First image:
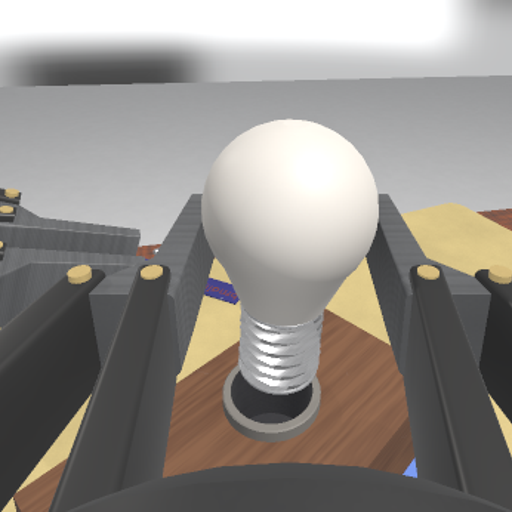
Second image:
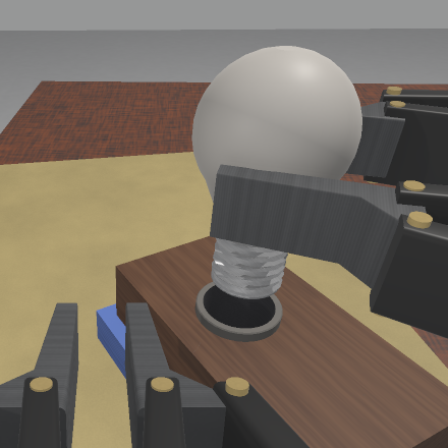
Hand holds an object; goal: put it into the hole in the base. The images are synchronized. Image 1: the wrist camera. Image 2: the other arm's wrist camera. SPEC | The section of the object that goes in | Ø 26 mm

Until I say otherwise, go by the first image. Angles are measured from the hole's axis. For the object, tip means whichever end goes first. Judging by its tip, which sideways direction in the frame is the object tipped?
Left
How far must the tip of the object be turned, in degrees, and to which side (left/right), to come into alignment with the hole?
2.5 degrees, right
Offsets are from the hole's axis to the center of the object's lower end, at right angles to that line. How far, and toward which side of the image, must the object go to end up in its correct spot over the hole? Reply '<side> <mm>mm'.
left 2mm
